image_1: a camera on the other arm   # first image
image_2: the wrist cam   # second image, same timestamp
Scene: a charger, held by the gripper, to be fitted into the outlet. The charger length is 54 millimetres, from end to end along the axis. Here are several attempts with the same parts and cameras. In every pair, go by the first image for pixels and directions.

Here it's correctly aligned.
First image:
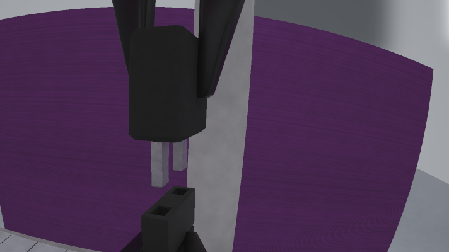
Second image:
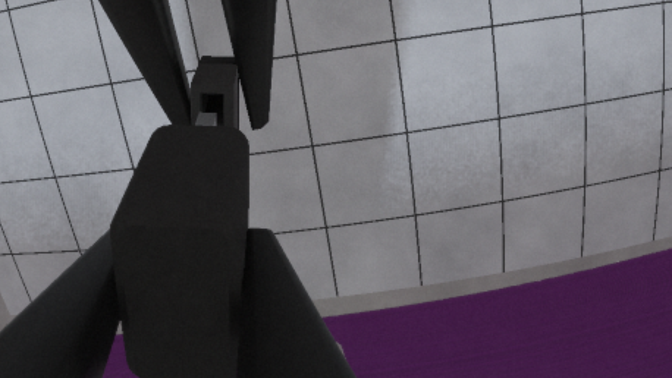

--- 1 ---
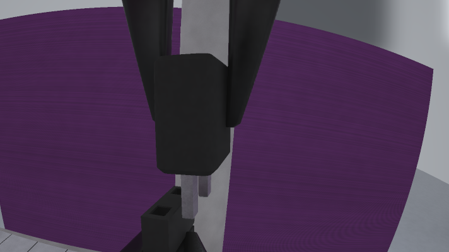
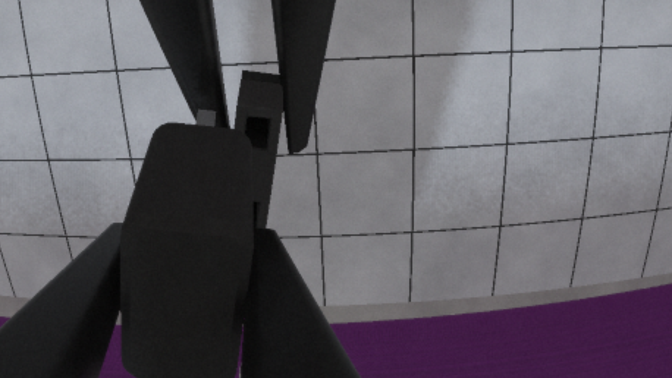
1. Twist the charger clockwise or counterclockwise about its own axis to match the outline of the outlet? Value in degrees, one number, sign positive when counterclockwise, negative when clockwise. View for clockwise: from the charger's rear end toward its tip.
0
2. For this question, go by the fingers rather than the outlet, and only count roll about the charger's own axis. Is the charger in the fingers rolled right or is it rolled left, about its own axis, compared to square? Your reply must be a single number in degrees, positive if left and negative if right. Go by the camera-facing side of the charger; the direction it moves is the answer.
6
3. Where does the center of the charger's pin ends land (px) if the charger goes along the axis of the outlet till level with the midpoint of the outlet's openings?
[198, 205]
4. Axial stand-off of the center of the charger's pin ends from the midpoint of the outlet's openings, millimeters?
0.2 mm

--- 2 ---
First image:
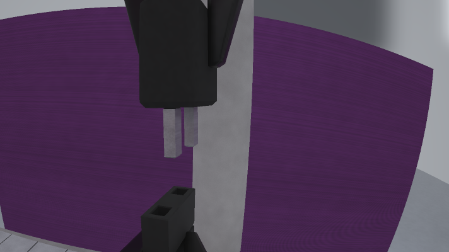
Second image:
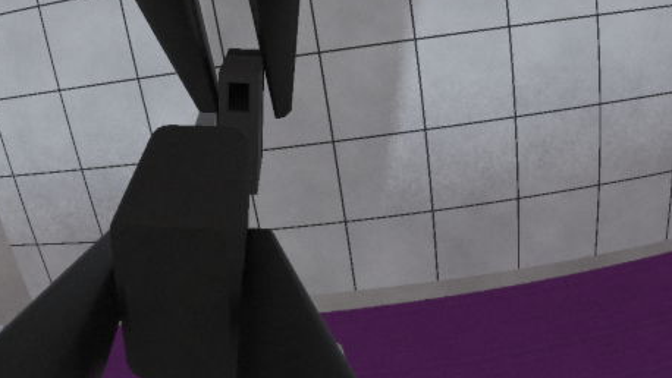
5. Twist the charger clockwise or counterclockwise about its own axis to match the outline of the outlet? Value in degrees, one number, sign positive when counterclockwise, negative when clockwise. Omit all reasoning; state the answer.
0
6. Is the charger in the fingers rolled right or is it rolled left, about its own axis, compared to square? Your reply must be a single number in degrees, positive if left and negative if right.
0
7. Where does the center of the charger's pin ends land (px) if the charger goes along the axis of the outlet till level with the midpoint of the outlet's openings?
[182, 202]
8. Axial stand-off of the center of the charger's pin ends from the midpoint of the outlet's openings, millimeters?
21.0 mm

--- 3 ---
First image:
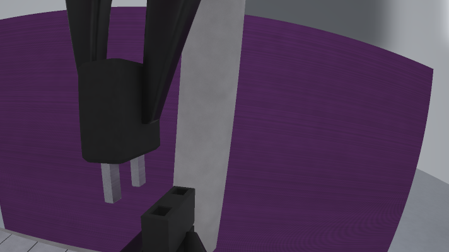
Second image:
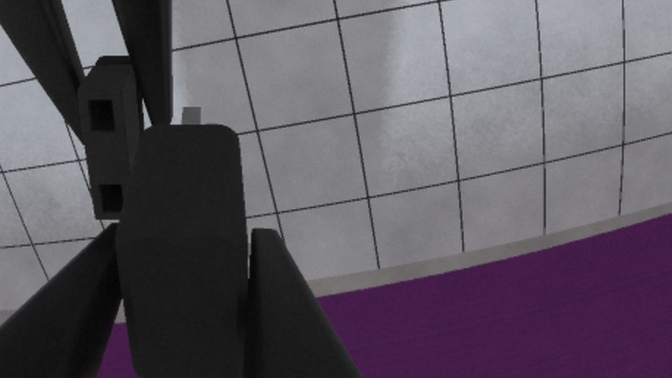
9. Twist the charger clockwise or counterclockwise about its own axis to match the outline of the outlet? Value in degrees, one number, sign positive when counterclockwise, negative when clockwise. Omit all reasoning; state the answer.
1
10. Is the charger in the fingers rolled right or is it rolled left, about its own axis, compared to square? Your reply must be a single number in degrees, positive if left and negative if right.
0
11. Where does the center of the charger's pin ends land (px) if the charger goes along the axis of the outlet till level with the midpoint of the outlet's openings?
[127, 193]
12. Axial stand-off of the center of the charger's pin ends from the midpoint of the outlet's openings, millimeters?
0.3 mm
